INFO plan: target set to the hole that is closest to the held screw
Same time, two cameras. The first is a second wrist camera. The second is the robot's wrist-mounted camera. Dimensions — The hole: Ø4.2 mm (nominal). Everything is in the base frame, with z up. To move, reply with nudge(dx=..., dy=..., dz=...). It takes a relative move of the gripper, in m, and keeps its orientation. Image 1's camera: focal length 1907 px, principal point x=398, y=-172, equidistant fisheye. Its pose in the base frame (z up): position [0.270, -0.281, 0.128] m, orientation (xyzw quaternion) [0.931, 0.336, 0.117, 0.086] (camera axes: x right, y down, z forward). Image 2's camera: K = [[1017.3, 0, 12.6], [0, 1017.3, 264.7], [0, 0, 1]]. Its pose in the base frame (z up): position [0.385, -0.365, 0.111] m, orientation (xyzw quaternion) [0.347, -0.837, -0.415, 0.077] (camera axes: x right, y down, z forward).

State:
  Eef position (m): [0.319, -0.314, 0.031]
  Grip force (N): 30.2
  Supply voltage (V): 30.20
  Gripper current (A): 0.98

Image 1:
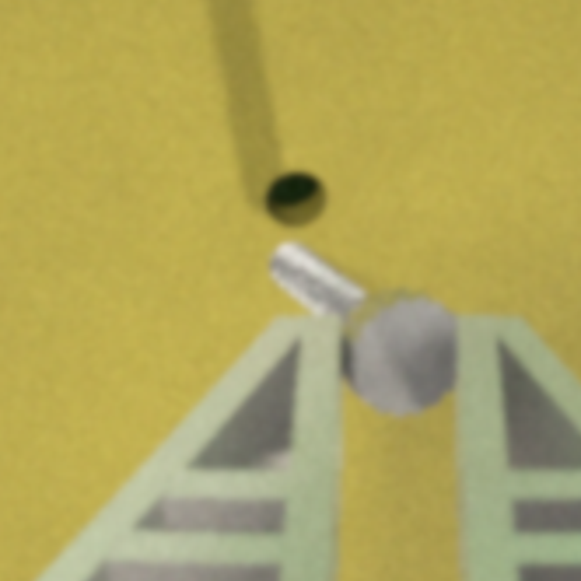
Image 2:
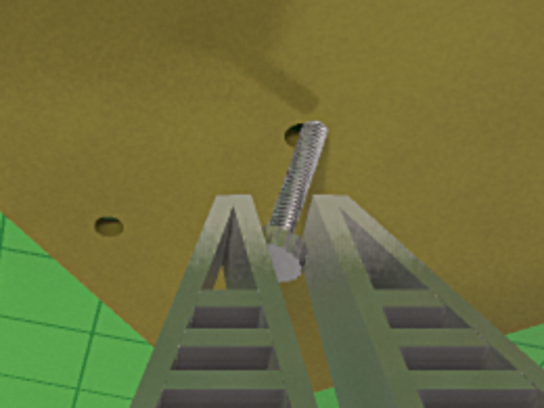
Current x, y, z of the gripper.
[0.319, -0.314, 0.031]
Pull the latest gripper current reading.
0.98 A
